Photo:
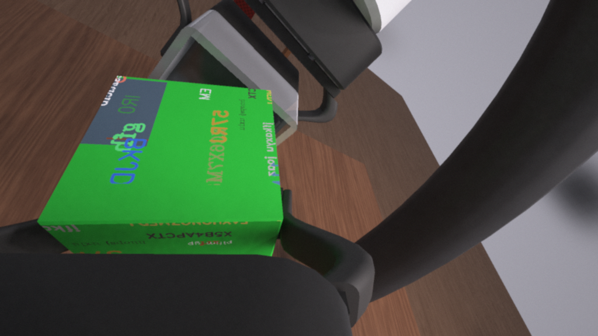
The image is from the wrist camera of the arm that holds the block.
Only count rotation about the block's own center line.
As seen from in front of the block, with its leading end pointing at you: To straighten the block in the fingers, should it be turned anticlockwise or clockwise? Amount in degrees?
clockwise, 11 degrees
